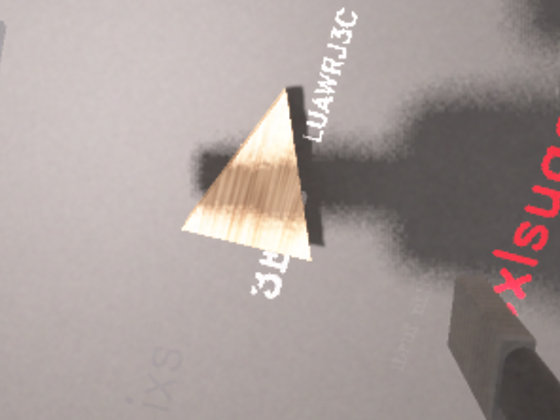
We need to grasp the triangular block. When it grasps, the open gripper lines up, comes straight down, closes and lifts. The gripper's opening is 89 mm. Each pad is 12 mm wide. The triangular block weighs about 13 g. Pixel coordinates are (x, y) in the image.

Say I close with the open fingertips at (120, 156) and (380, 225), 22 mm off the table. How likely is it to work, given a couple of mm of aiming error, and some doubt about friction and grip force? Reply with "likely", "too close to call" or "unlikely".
unlikely
